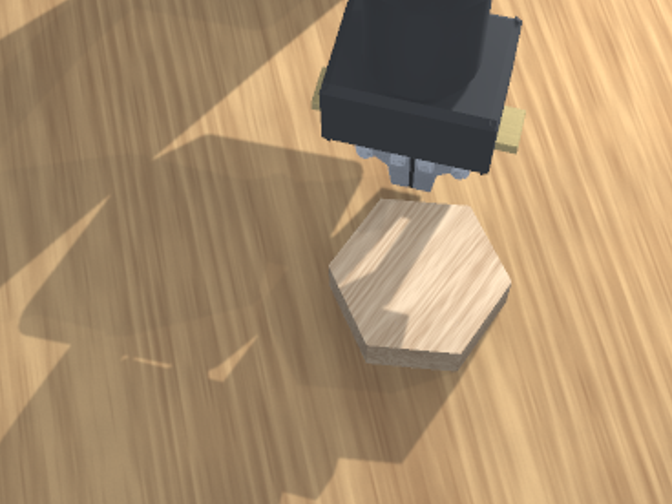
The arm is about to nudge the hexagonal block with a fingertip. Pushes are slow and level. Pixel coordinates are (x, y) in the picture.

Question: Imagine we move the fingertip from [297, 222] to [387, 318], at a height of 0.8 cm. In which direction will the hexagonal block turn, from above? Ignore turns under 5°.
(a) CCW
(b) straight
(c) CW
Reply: a
